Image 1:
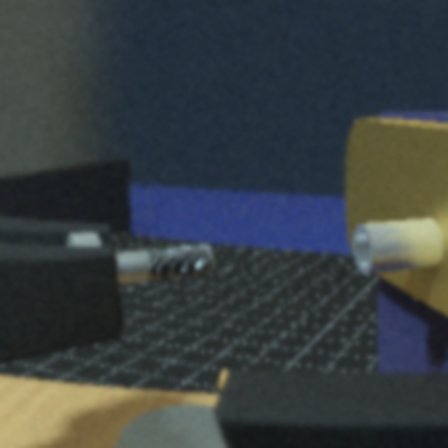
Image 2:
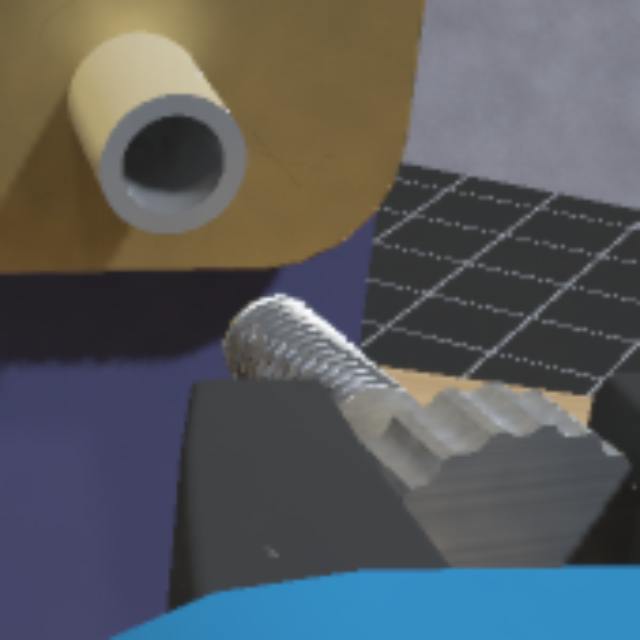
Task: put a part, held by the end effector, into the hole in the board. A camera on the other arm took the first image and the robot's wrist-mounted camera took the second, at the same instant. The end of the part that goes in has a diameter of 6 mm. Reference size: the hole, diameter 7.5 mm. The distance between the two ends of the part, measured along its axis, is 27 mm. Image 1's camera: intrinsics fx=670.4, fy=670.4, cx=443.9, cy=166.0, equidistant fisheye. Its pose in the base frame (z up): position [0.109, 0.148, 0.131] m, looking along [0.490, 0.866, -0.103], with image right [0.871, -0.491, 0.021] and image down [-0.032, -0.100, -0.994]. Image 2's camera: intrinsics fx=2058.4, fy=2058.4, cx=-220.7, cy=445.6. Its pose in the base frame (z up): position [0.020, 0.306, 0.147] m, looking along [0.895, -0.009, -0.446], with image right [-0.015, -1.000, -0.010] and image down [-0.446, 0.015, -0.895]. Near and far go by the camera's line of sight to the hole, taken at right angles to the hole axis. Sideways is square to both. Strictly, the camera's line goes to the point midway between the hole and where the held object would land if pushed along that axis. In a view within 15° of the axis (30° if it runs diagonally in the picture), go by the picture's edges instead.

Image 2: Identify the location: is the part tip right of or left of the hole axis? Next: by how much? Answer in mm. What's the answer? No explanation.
0.2 mm left
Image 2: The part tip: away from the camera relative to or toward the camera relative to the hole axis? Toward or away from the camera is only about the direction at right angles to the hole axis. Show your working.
Image 2: tip at [269, 340], hole at [173, 165]
Image 1: tip at [207, 258], hole at [362, 249]
Let g be the gap along the axis, d the offset away from image 2's camera, and s the offset to the right in image 2
s ≈ -0.2 mm
In image 2 it looks 11.6 mm out along the axis: 0.37 g + 0.93 d = 11.6
In image 1 it looks 30.5 mm out along the axis: 0.93 g - 0.11 d - 0.36 s = 30.5
Solving: g = 32.7 mm, d = -0.5 mm
Final answer: Toward
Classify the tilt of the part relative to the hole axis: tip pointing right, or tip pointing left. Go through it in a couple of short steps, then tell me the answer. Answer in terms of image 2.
Tip at [269, 340]
20 mm back along its center line: [435, 497]
If it were straight, that would be at [360, 501]
The difference has a component of 67.8 px right
At about 20.78 px/mm, that's 67.8 / 20.78 = 3.3 mm
Its back end leans asin(3.3 / 20) = 9° that way, so its tip points left
Final answer: Left
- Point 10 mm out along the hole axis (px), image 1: [317, 252]
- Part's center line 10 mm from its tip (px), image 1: [159, 264]
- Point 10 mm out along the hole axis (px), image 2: [200, 212]
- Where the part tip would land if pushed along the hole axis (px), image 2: [166, 159]
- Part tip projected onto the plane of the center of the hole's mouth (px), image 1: [361, 246]
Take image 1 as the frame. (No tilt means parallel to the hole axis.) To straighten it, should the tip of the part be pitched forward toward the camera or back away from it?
The tip should be pitched forward toward the camera.
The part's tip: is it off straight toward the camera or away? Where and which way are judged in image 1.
Away, by 11°.
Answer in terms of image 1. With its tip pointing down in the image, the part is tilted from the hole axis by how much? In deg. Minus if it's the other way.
-3
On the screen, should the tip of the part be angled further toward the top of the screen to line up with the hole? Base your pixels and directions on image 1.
No
